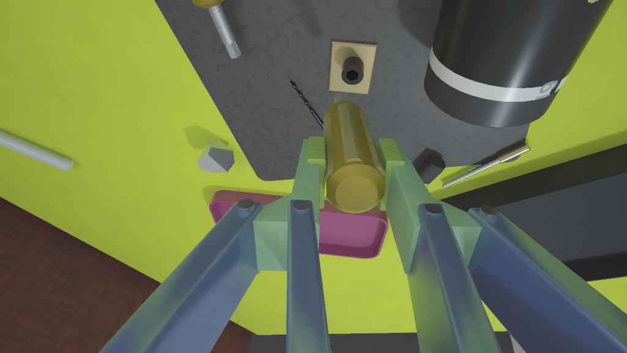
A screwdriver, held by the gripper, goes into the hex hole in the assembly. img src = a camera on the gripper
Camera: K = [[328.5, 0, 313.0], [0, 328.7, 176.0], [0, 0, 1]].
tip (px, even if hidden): [340, 97]
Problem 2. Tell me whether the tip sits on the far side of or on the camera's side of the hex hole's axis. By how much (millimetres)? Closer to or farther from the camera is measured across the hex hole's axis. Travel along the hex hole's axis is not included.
far side, 3 mm
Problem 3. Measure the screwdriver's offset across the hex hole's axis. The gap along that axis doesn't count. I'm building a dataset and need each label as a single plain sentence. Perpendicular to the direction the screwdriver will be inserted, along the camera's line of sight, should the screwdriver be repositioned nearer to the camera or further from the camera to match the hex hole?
It should be repositioned nearer to the camera.
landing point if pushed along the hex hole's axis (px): [342, 78]
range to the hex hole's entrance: 22.2 cm
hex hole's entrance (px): [352, 75]
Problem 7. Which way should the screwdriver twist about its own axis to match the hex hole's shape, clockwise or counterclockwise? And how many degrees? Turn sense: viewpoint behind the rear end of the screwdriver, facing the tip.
clockwise, 2°
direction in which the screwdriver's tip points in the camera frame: [0.02, -0.52, 0.85]
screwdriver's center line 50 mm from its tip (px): [345, 130]
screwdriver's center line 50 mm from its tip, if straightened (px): [333, 156]
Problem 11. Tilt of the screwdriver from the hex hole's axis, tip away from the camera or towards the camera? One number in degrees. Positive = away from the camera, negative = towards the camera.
19
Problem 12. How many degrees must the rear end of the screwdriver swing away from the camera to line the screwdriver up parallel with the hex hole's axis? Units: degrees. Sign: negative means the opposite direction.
19
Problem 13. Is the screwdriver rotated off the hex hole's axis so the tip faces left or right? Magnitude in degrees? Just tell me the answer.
left, 5°
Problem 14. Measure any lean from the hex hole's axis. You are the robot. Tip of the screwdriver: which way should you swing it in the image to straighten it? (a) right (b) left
a
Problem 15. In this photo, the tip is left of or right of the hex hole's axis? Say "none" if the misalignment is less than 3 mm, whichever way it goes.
left
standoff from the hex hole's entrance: 21 mm
